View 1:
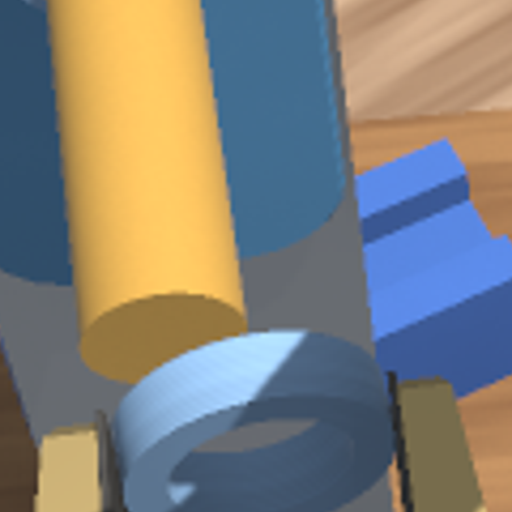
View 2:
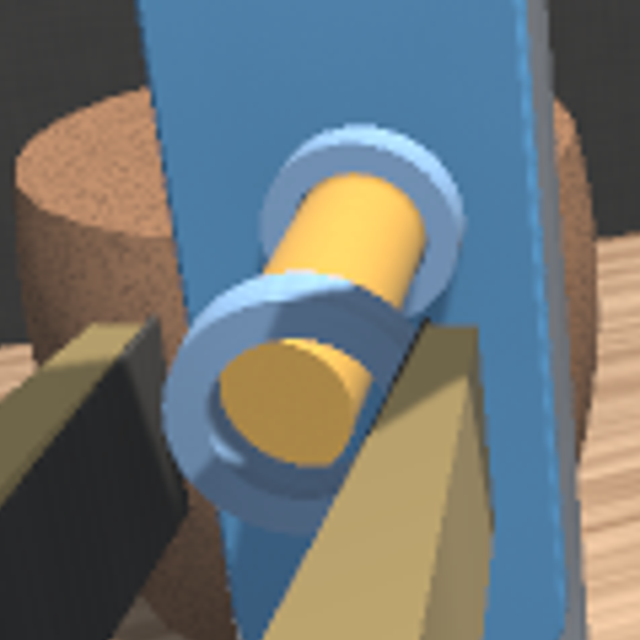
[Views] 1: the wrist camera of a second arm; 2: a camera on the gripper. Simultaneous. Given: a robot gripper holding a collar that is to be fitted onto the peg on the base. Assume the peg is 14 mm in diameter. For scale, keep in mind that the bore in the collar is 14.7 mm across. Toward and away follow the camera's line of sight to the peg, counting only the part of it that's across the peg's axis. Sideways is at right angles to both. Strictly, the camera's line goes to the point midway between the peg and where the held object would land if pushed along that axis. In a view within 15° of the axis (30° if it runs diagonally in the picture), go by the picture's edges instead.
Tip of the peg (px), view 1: (164, 339)
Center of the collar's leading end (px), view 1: (248, 404)
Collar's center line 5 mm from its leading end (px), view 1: (259, 459)
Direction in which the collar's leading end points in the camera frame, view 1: [-0.24, -0.77, 0.59]
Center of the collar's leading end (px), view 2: (309, 389)
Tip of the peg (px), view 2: (275, 411)
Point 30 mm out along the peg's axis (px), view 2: (193, 583)
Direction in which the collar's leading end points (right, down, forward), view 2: [-0.08, -0.47, 0.88]
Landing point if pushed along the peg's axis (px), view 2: (336, 329)
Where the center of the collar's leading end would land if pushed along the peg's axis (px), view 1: (229, 275)
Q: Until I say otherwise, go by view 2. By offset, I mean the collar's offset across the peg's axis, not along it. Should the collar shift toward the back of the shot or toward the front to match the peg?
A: Toward the back
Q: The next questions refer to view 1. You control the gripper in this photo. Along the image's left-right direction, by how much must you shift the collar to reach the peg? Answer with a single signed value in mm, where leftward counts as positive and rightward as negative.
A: +6.0 mm
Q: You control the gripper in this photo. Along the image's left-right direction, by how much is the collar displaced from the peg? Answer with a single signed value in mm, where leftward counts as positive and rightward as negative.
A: -6.0 mm
